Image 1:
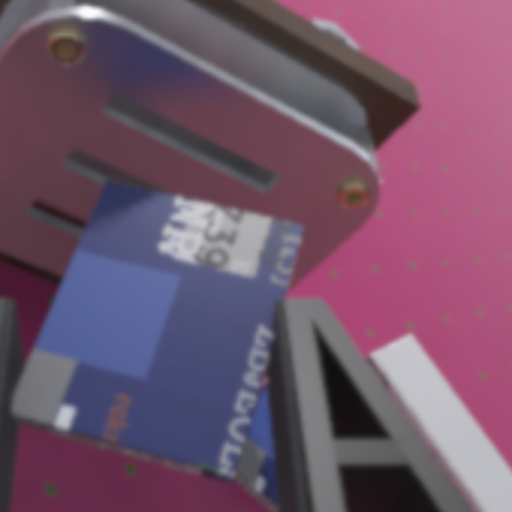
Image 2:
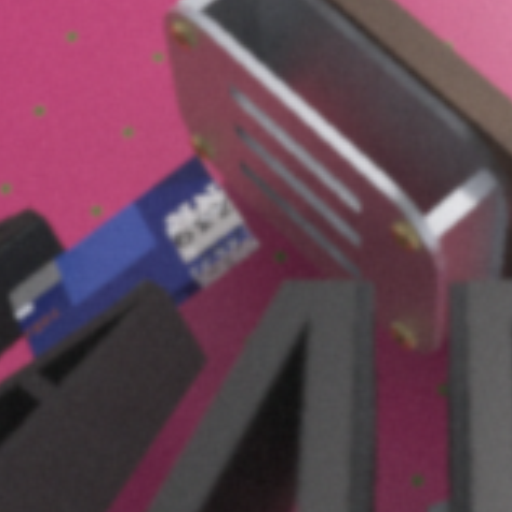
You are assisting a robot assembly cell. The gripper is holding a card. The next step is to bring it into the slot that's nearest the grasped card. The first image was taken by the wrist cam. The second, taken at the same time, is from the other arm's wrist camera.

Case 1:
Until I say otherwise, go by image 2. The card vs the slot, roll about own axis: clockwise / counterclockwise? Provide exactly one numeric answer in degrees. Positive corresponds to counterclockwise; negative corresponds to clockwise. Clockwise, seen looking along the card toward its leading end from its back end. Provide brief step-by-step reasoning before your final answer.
Across its leading end, its midline runs from (222, 192) to (230, 203)
Matched to the slot, that would run from (224, 195) to (228, 200)
So it's rolled about 32° counterclockwise
Final answer: +32
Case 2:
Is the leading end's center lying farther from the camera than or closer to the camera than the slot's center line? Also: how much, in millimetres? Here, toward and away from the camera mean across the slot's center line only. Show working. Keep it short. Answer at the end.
Image 2: leading end at (226, 198), slot at (293, 146)
Image 1: leading end at (203, 206), slot at (195, 145)
Let g be the gap along the axis, d the offset away from image 2's camera, and s the offset downward in image 2
s ≈ -0.3 mm
In image 2 it looks 11.1 mm out along the axis: 0.95 g + 0.32 d = 11.1
In image 1 it looks 0.7 mm across the axis (right is positive): -0.87 d + 0.49 s = 0.7
Solving: g = 12.0 mm, d = -1.0 mm
Final answer: Closer, 1.0 mm
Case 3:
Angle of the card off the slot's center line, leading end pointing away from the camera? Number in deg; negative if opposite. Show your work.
If it were straight, the card would be seen about 74° from end-on
It's seen about 93° from end-on
Its back end leans 93 - 74 = 19° farther from the camera, so its leading end points closer to the camera
Final answer: -19
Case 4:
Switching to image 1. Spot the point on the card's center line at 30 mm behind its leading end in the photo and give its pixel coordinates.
(124, 431)
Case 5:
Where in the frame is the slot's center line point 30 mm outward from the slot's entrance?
(201, 329)
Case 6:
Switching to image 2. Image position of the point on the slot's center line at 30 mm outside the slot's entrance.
(120, 285)
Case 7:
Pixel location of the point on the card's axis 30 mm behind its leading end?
(42, 336)
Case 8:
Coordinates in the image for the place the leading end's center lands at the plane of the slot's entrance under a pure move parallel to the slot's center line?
(294, 143)
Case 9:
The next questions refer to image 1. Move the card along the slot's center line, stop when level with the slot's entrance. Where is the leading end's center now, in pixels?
(200, 140)
